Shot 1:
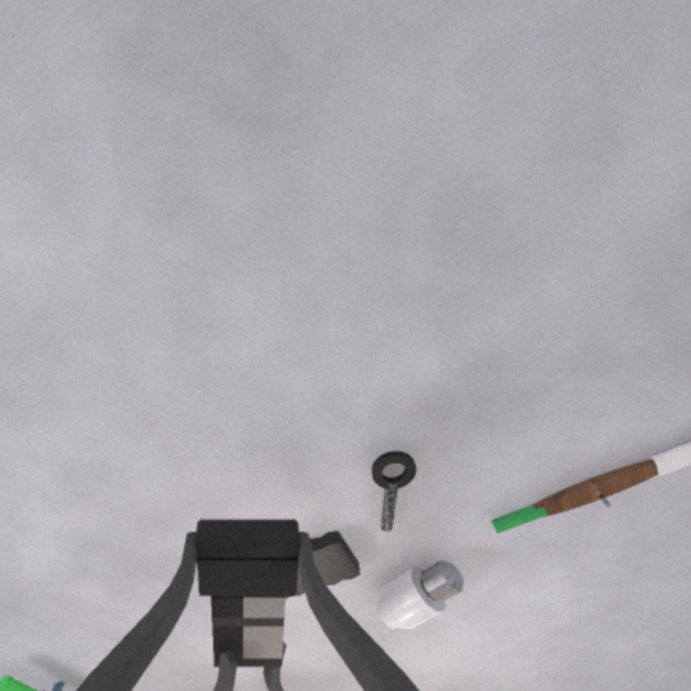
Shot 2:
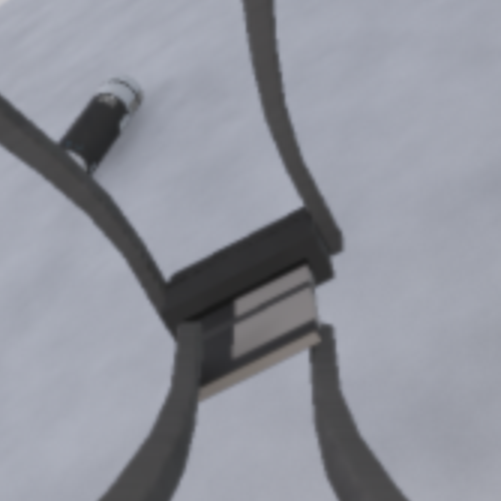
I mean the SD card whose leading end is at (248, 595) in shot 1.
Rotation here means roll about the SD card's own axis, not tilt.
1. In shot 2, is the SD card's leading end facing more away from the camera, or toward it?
away
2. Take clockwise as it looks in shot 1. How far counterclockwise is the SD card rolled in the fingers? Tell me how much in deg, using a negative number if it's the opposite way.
-29
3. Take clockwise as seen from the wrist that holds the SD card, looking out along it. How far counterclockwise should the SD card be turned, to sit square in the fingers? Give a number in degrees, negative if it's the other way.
-29
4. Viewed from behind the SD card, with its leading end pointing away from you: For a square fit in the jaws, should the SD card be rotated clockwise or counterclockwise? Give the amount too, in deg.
clockwise, 29°
